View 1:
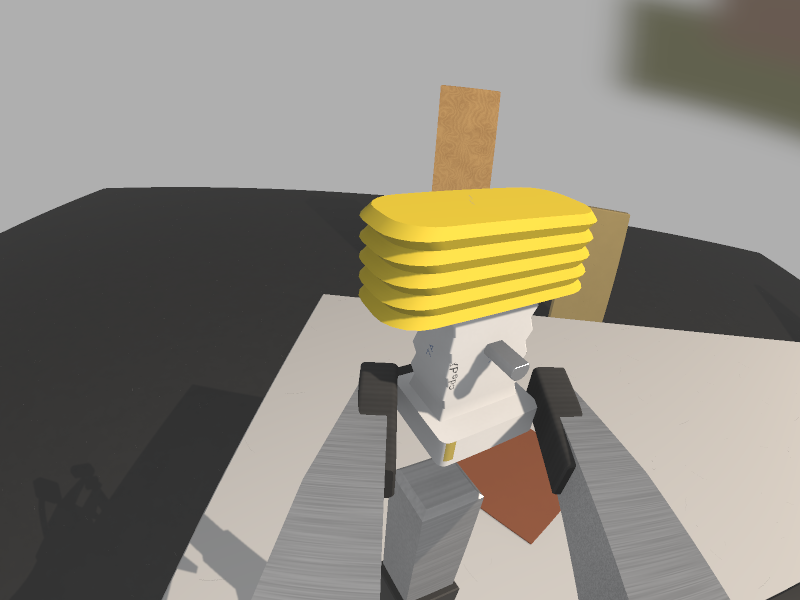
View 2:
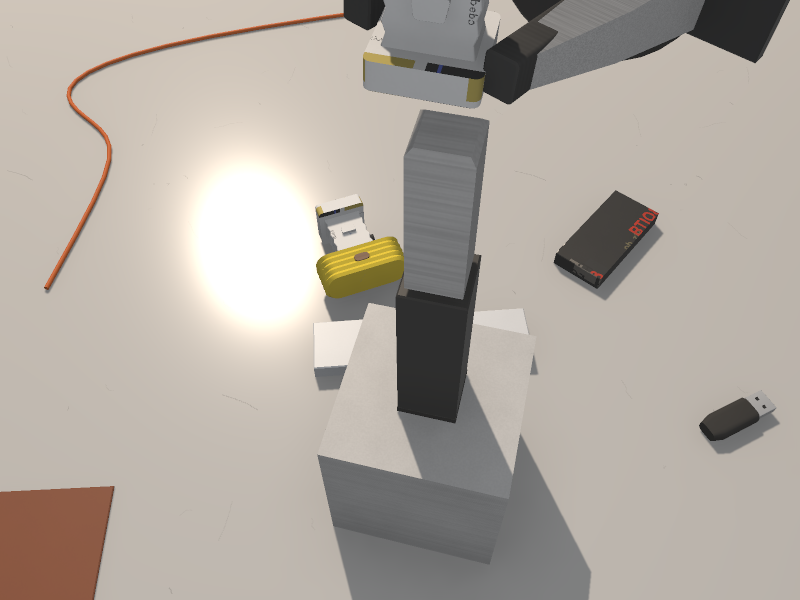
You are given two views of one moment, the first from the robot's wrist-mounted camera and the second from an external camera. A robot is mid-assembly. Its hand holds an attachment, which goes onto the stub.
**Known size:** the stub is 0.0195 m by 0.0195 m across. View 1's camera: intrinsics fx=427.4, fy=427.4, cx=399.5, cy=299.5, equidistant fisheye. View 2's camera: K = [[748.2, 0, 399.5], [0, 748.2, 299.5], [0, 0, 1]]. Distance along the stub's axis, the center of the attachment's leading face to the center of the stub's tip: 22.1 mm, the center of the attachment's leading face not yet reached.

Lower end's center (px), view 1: (458, 412)
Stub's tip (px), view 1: (437, 480)
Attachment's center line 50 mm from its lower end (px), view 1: (489, 221)
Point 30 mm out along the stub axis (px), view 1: (453, 399)
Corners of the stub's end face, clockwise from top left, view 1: (400, 469), (447, 453), (475, 490), (426, 509)
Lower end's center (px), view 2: (431, 65)
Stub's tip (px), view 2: (447, 132)
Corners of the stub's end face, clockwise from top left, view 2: (425, 109), (481, 118), (471, 157), (412, 147)
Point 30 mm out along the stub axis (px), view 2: (453, 33)
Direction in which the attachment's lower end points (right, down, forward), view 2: [-0.03, 0.61, 0.79]
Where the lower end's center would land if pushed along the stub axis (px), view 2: (429, 136)
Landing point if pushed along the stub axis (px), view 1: (446, 469)
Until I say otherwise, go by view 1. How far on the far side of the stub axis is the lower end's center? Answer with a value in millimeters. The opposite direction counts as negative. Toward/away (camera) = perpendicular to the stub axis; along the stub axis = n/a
+5
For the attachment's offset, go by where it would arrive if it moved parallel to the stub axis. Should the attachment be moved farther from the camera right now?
No
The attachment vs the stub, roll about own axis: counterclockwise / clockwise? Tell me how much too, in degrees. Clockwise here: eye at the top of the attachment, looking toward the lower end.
Counterclockwise, 1°
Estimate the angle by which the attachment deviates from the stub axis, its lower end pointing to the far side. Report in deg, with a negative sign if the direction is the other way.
+3
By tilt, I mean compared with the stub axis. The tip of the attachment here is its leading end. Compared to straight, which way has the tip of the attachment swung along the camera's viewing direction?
Away from the camera
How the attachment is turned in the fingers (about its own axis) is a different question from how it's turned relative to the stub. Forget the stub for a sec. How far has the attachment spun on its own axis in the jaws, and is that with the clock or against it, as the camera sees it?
27 degrees against the clock
